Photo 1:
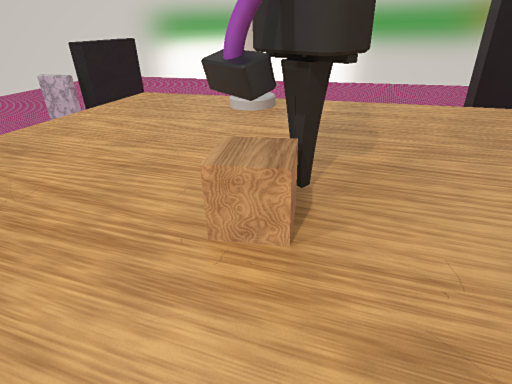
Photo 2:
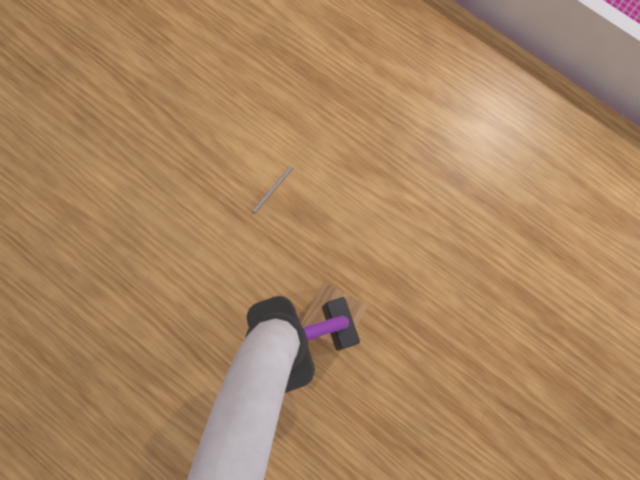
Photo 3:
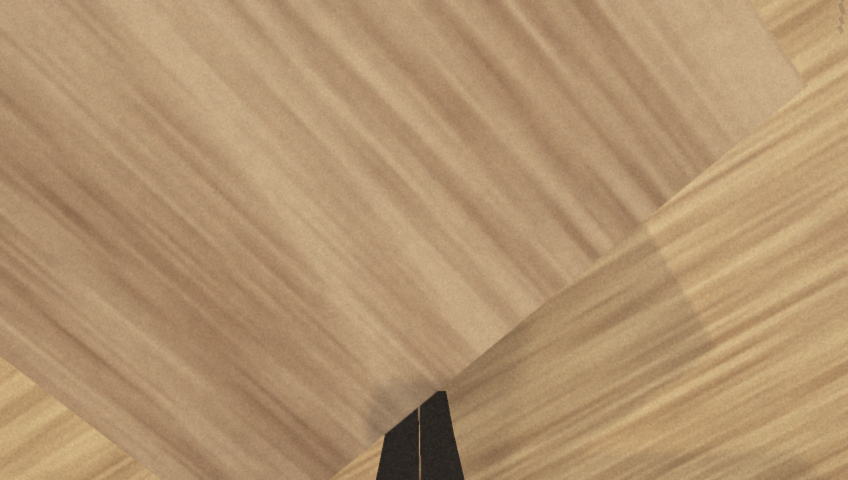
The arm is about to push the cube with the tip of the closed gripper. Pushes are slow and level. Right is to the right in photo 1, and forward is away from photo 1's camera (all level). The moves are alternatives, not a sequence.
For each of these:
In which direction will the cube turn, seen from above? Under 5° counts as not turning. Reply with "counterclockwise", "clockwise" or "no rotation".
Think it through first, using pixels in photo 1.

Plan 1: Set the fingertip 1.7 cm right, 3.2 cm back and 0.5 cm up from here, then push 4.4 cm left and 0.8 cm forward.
Center of mass: (254, 187)
Path: (325, 195) to (273, 192)
Looking along the push, its line passes 3.0 cm right of the center of mass.
Pushing on the right turns it counterclockwise.
Answer: counterclockwise

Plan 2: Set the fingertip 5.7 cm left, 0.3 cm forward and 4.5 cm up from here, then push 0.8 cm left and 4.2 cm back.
Center of mass: (254, 187)
Path: (238, 140) to (226, 157)
Looking along the push, its line passes 2.3 cm right of the center of mass.
Pushing on the right turns it counterclockwise.
Answer: counterclockwise
